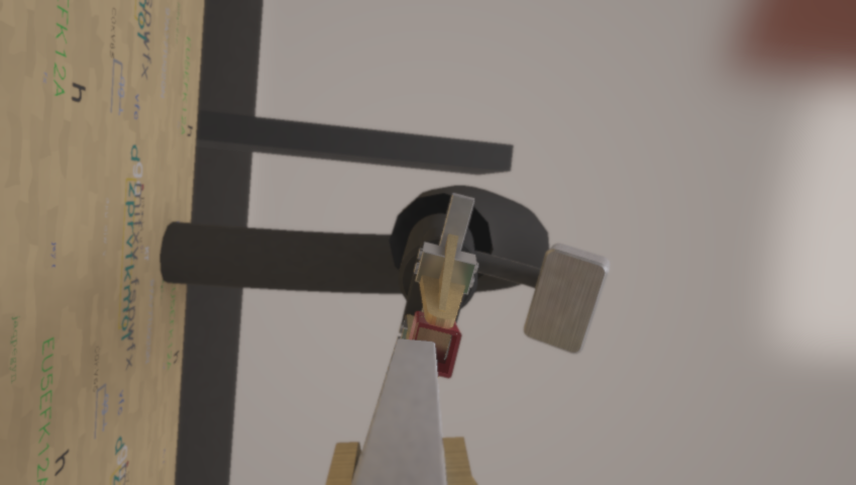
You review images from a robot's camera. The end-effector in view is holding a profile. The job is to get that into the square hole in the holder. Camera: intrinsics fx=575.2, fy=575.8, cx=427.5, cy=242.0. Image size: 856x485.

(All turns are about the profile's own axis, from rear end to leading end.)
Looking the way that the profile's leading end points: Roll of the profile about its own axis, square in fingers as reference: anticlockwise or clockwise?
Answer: Clockwise
